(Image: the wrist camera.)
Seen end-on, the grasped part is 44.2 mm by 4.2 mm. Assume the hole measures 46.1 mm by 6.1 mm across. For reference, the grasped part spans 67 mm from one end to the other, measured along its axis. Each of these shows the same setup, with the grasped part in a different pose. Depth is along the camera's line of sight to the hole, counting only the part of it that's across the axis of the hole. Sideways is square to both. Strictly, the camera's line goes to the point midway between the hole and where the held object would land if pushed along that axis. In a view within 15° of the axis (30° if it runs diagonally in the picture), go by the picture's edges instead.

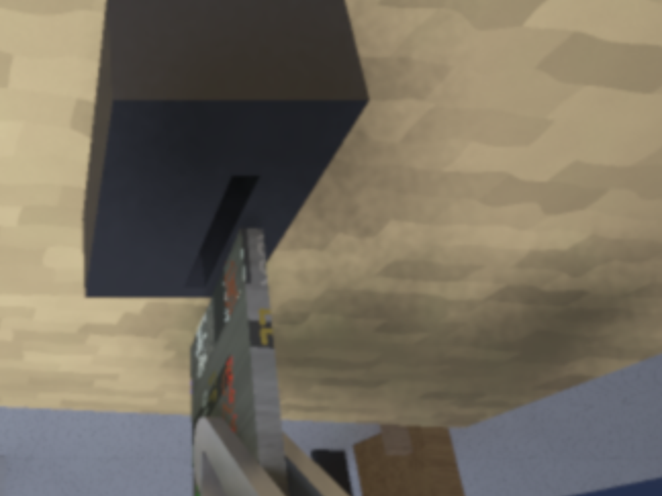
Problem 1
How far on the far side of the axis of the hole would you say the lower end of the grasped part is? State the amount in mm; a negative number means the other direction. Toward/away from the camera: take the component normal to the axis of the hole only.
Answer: -6.6
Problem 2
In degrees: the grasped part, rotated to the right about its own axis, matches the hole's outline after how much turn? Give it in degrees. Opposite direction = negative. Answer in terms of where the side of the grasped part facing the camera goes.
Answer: 0
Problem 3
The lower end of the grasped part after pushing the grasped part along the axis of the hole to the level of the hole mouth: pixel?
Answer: (212, 224)

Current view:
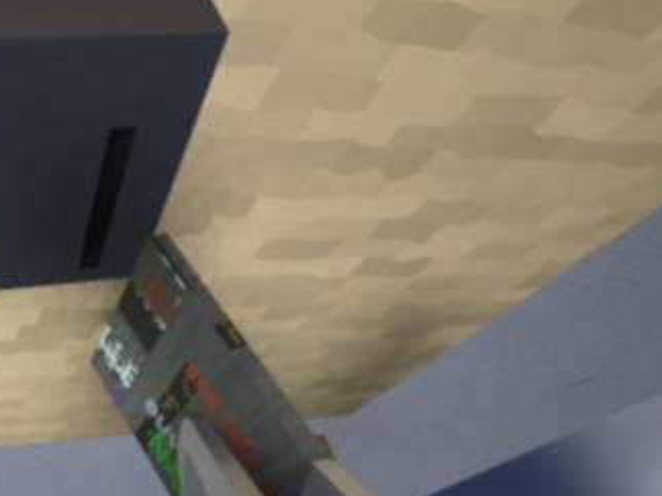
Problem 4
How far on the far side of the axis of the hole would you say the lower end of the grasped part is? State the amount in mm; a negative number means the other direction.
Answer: -1.1
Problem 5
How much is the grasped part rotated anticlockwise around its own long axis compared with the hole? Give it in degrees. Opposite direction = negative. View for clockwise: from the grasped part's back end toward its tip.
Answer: -6
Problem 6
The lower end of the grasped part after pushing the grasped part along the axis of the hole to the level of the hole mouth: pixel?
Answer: (93, 208)

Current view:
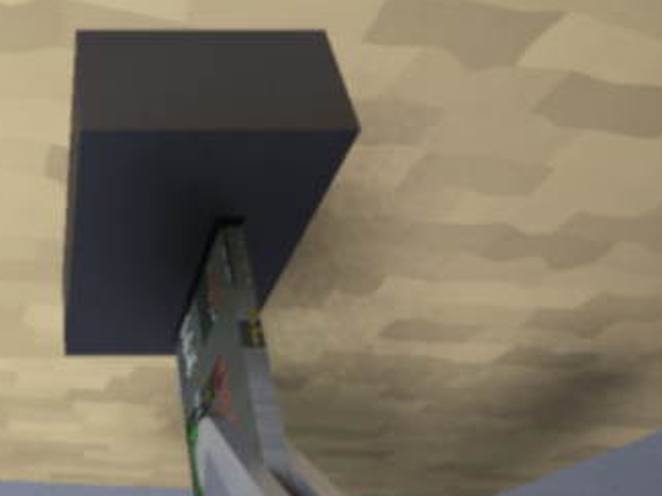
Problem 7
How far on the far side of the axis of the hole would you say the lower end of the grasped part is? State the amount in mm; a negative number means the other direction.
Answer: 0.0
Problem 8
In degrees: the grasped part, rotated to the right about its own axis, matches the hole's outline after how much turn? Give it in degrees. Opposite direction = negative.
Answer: 0
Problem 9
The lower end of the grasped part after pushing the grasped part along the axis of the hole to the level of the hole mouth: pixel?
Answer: (202, 289)

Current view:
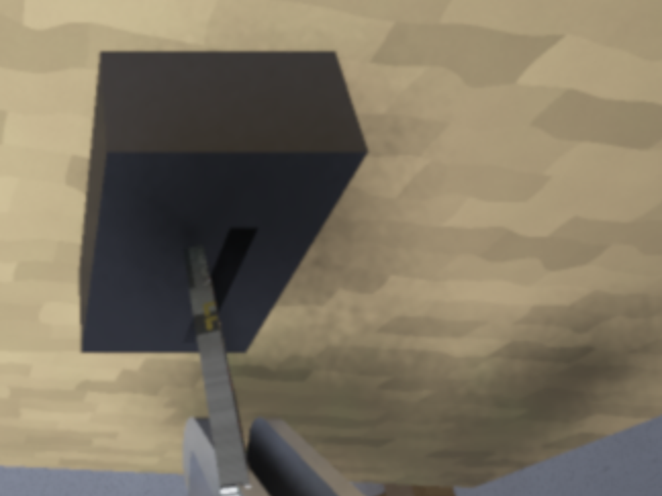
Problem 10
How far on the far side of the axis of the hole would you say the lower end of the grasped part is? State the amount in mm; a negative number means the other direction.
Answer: +0.9
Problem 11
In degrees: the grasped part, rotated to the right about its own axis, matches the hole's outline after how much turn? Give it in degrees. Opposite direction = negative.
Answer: +22
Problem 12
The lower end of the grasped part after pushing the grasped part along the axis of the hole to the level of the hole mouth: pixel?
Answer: (206, 297)

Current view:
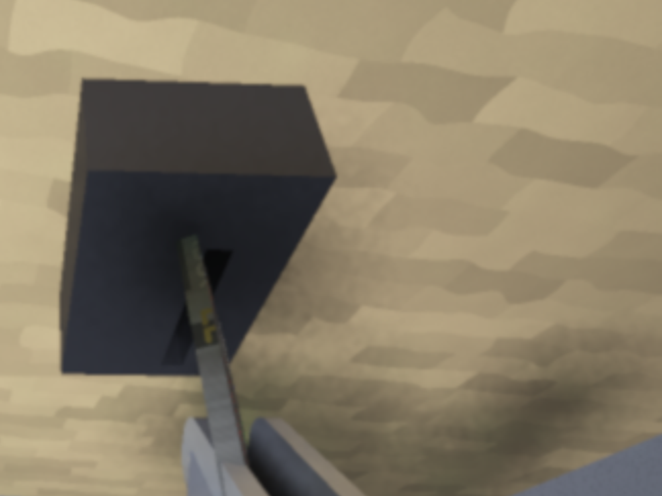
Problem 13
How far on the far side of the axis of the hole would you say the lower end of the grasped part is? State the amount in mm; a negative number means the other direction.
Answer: -8.3
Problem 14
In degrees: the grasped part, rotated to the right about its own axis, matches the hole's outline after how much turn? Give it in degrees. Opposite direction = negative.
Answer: +25
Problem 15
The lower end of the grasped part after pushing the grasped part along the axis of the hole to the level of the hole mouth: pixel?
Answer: (202, 291)

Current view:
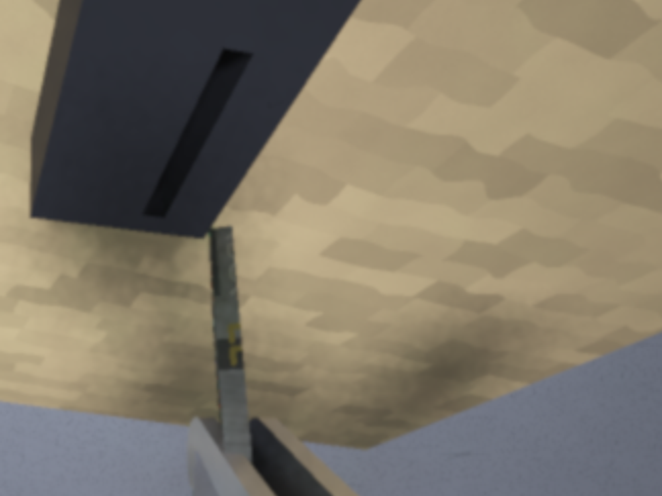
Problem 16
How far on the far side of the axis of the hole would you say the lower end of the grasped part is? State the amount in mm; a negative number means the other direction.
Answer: +12.4
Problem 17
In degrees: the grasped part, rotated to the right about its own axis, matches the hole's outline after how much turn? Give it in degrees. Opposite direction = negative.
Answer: +26
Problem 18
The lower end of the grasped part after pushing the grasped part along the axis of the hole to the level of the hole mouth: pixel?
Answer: (206, 182)

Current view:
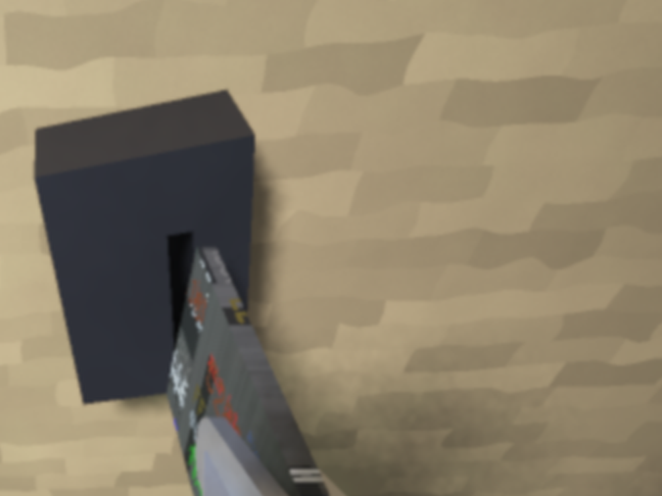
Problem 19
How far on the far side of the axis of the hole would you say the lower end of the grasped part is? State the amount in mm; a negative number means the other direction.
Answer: -3.4
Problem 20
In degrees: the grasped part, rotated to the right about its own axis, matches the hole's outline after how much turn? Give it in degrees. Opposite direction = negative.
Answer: -12
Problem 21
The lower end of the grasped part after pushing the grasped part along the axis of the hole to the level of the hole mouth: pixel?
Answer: (181, 301)
